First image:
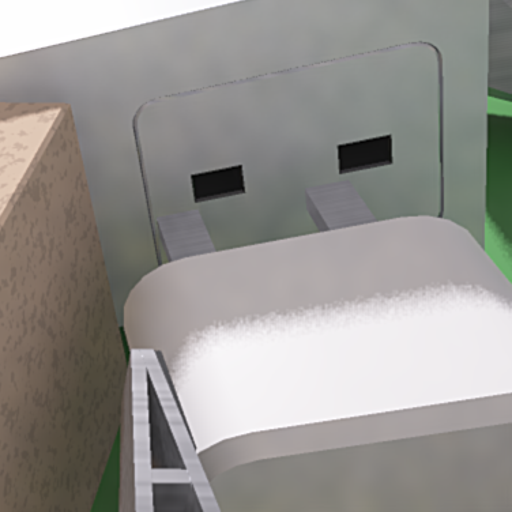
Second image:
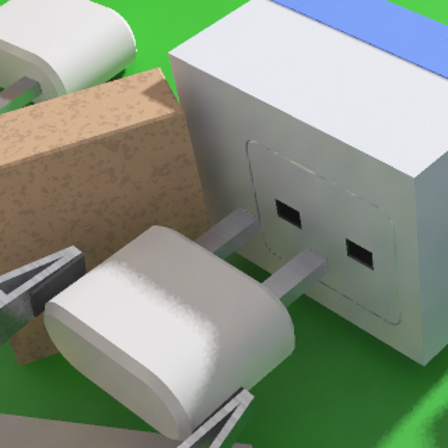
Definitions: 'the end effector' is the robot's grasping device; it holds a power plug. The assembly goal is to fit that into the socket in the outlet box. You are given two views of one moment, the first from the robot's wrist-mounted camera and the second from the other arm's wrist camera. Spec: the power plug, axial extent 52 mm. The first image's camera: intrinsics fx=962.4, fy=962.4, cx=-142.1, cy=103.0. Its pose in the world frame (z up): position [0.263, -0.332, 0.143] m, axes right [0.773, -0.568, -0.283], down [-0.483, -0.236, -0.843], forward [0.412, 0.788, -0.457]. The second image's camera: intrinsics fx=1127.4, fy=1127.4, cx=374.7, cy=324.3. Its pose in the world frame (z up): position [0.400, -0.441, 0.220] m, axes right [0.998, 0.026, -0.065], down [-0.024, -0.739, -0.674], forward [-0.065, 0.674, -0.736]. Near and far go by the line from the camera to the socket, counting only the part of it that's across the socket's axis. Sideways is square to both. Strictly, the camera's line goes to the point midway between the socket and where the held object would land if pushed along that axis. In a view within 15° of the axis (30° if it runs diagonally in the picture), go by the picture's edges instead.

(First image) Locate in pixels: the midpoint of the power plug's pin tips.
(251, 207)
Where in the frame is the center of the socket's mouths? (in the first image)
(290, 169)
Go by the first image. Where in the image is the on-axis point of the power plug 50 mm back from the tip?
(389, 477)
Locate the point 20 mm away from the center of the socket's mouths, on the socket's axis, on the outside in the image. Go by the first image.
(339, 249)
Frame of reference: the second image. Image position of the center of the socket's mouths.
(323, 233)
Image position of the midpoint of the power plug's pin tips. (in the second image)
(284, 237)
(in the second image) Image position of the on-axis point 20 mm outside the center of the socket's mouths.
(260, 283)
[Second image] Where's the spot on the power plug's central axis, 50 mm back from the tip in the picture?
(116, 370)
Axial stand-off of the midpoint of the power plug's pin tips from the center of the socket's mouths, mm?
5.1 mm
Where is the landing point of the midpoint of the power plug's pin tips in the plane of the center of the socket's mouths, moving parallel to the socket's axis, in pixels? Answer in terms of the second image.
(299, 225)
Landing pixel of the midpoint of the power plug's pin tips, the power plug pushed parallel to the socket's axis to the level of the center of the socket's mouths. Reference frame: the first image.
(241, 188)
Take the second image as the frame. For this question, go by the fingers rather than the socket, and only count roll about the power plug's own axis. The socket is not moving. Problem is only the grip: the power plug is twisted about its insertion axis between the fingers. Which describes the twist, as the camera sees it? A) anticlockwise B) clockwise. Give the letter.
A
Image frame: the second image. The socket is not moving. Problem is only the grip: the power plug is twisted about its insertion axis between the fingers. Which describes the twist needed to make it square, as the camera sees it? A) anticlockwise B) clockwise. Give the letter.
B
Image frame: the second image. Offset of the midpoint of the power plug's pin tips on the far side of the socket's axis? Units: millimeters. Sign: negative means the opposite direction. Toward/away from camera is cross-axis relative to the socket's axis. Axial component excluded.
6.2
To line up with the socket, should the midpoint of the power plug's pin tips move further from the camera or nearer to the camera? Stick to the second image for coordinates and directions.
Nearer
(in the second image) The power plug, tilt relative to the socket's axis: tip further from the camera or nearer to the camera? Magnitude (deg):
0.0 degrees
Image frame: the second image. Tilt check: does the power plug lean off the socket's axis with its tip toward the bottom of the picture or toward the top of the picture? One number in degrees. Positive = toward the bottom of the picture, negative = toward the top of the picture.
0.0
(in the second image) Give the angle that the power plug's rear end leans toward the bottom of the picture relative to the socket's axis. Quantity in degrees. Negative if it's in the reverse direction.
0.0
